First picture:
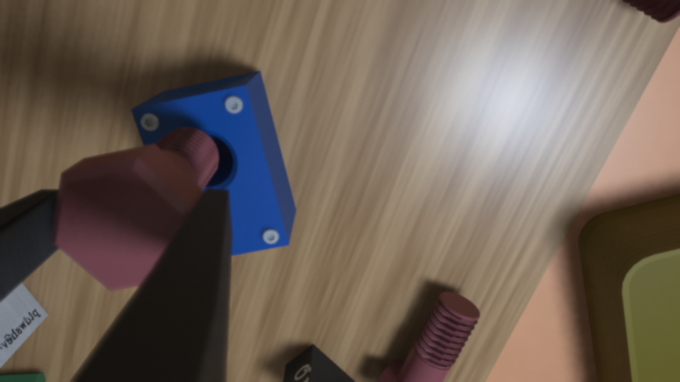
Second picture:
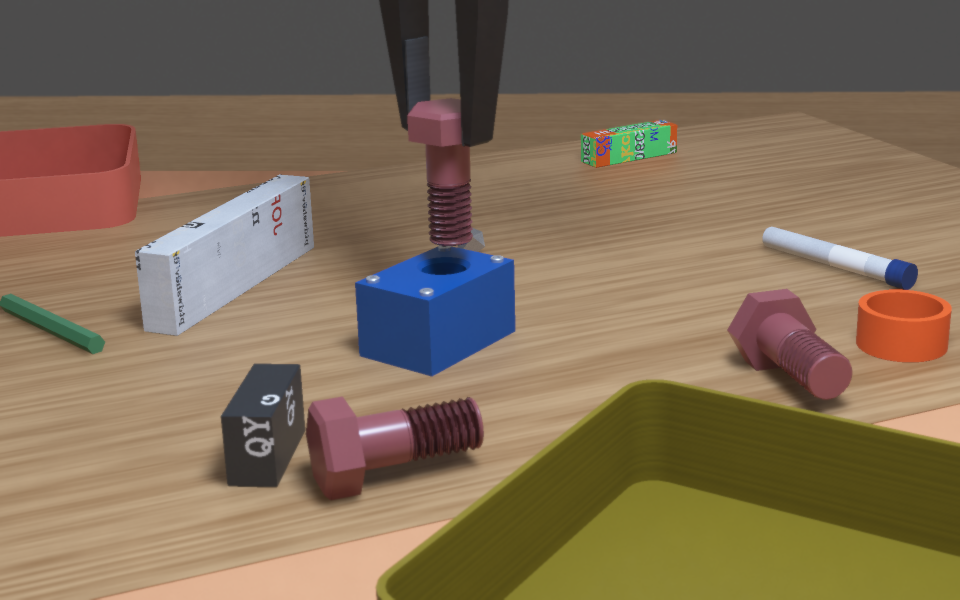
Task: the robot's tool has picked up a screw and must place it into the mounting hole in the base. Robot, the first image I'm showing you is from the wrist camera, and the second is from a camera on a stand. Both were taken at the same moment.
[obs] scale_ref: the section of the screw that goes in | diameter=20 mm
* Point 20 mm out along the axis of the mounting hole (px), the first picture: (188, 181)
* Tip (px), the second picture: (450, 239)
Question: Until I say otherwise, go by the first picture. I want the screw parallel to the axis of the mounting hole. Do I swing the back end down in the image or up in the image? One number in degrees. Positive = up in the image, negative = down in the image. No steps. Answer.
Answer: 0.0
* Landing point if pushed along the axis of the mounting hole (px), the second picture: (451, 261)
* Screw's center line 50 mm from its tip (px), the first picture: (136, 212)
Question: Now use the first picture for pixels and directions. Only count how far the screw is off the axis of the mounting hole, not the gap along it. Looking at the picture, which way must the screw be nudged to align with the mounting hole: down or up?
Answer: Down
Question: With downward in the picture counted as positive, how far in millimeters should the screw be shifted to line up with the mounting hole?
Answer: +6.0 mm
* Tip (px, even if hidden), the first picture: (190, 154)
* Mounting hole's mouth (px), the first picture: (203, 162)
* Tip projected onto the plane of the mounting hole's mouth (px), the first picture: (198, 146)
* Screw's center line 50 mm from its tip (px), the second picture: (447, 130)
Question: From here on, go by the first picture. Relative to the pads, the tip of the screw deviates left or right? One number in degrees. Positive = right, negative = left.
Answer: 0.0
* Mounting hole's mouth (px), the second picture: (443, 265)
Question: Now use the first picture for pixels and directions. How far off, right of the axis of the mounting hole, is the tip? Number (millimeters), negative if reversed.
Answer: -1.4
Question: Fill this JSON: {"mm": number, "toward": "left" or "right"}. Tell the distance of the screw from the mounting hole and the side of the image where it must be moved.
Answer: {"mm": 1.4, "toward": "right"}
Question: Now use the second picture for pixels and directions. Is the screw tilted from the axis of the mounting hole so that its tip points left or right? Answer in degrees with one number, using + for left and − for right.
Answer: 0.0
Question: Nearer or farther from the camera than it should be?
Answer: farther
